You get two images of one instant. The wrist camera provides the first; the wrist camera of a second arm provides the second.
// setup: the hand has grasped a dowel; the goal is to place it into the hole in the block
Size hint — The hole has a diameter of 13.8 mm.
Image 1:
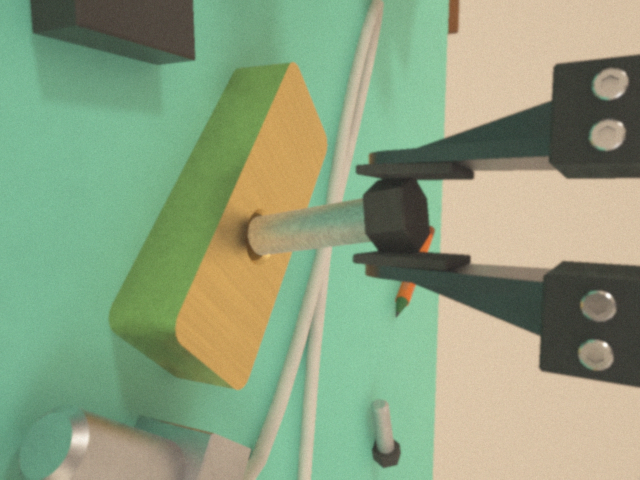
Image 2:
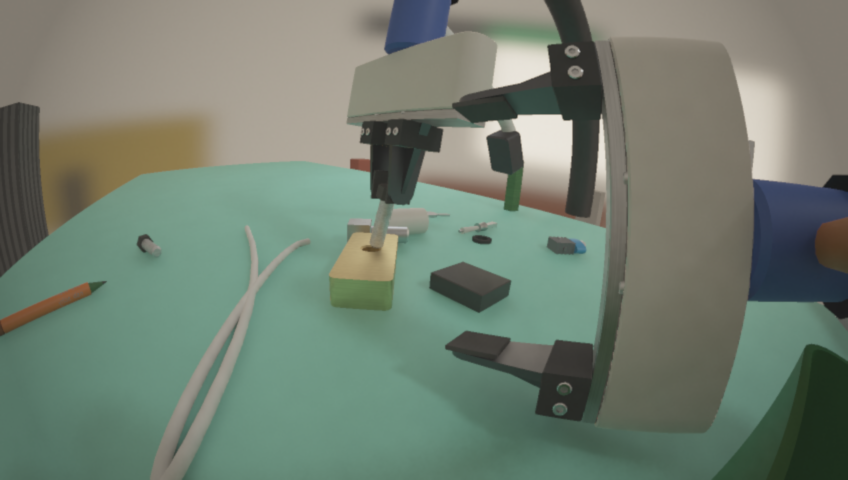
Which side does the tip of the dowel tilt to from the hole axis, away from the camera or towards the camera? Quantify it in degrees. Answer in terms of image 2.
4° away
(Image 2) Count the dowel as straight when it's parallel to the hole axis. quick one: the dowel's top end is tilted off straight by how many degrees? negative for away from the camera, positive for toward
+4°
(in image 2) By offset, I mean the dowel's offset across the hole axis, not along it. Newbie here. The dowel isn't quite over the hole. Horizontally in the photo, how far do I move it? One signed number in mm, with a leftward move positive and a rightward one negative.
+4 mm
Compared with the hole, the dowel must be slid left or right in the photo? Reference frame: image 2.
Left
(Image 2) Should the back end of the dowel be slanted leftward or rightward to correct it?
It should be slanted leftward.
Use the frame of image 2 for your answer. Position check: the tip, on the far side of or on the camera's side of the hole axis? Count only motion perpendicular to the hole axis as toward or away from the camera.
Far side
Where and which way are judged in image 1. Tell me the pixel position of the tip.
(256, 236)
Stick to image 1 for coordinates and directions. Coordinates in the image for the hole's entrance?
(260, 237)
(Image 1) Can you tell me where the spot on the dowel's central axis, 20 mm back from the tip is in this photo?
(316, 227)
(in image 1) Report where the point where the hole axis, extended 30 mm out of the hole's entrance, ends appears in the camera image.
(359, 242)
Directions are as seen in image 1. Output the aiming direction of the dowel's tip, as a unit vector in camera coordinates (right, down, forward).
[-0.83, 0.12, 0.55]
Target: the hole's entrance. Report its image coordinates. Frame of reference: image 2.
(370, 248)
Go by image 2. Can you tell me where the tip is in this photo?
(375, 246)
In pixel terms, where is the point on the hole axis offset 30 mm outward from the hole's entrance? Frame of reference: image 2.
(372, 209)
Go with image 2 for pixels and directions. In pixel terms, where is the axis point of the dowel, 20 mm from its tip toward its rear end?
(382, 222)
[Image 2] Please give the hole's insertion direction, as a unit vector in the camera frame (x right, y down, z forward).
[-0.07, 0.95, 0.30]
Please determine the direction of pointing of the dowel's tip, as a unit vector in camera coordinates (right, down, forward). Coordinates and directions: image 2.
[-0.28, 0.90, 0.32]
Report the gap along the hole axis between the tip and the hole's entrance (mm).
1
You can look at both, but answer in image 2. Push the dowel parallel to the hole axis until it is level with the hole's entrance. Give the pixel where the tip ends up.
(375, 247)
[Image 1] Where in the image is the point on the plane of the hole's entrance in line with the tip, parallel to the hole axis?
(253, 236)
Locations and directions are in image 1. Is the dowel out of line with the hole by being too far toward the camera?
Yes
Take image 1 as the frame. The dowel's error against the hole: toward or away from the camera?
Toward
